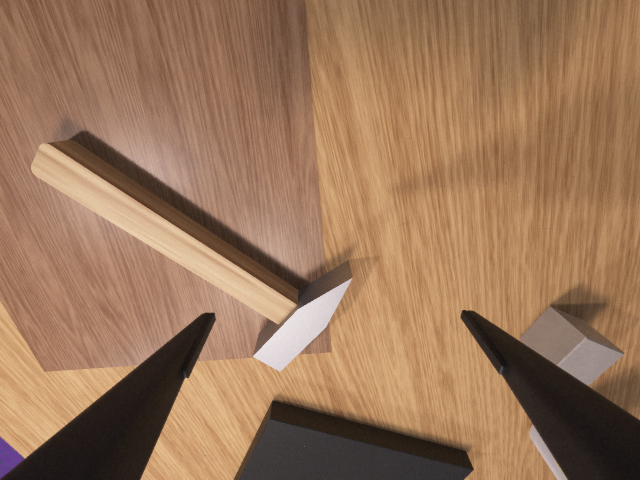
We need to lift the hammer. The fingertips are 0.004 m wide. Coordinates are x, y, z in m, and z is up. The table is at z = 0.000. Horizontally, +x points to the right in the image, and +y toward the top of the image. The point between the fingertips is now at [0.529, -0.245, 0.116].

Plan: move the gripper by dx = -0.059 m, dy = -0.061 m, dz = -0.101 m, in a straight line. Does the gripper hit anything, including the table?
Yes

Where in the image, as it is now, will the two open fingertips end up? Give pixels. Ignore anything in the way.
[191, 297] and [323, 296]

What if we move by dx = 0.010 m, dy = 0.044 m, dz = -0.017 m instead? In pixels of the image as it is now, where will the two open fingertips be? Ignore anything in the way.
[236, 209] and [486, 208]

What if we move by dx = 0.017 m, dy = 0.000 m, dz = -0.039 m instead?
[266, 271] and [459, 269]

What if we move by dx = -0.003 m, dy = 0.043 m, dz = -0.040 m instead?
[221, 197] and [435, 197]

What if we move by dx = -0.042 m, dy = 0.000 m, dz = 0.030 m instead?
[69, 370] and [380, 366]
